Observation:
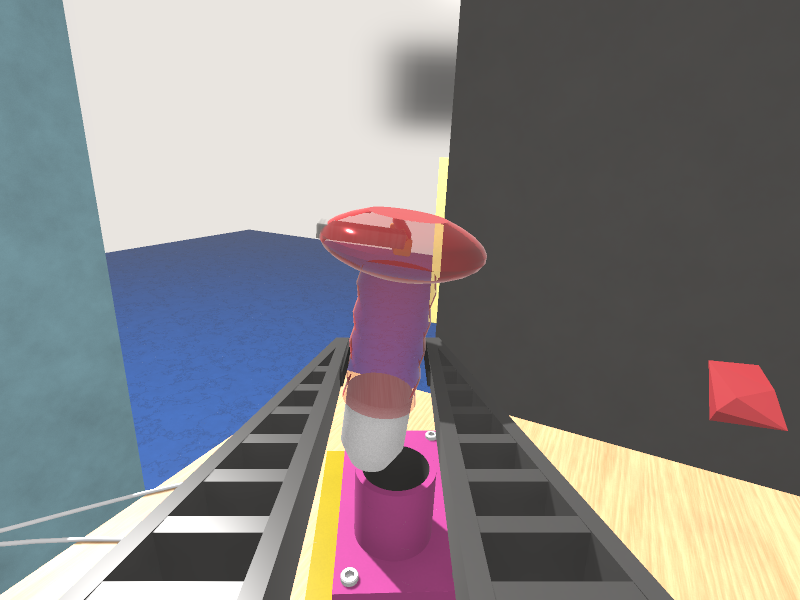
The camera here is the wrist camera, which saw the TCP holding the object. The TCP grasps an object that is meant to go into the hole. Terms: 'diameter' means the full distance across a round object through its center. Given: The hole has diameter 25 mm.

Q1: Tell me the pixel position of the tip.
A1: (369, 457)
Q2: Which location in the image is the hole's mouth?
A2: (395, 466)
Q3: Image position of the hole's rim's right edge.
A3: (429, 467)
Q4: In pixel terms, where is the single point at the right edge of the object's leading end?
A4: (389, 460)
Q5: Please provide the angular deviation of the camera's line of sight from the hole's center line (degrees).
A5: 51.0°
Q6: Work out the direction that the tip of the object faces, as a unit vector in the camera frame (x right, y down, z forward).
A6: [-0.15, 0.93, 0.32]
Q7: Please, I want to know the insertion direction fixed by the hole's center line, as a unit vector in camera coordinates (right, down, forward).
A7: [-0.04, 0.95, 0.31]
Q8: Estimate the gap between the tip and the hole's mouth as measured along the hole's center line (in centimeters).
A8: 0.76 cm
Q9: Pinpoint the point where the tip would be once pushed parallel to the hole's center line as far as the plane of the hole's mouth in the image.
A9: (369, 475)
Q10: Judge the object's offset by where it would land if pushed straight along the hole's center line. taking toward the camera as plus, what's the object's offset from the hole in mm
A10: +5.3 mm
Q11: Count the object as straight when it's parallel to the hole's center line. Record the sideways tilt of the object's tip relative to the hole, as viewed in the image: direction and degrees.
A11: Left, 6.2°
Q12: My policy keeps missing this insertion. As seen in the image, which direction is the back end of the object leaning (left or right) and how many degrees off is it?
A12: Right, 6.2 degrees
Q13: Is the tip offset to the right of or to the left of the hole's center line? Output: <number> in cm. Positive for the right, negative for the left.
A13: -0.96
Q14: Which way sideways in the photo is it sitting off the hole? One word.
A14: left
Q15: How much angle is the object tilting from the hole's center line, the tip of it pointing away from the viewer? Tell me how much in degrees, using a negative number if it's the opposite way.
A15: 1.1
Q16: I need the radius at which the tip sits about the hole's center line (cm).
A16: 1.09 cm
